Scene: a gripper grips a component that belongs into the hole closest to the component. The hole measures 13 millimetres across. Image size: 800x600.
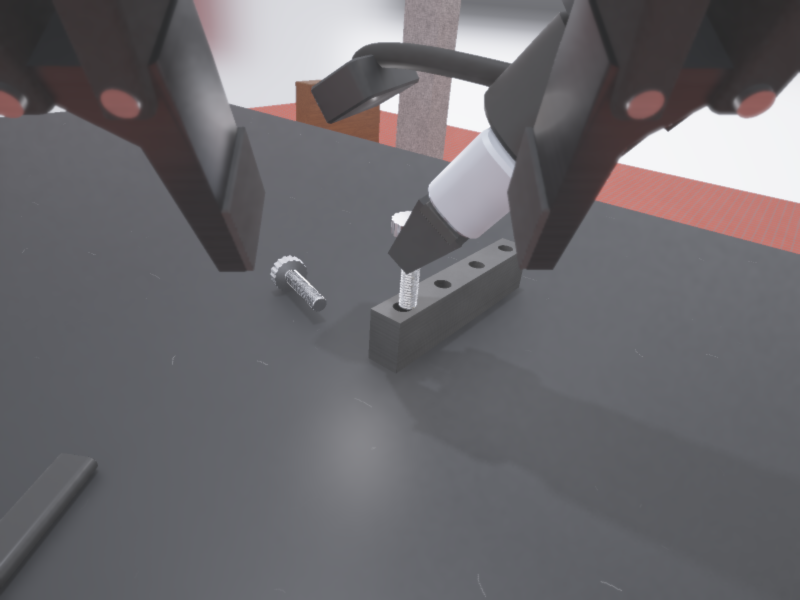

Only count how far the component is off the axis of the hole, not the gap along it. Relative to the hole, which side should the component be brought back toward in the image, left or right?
Left
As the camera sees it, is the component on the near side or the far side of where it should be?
the far side
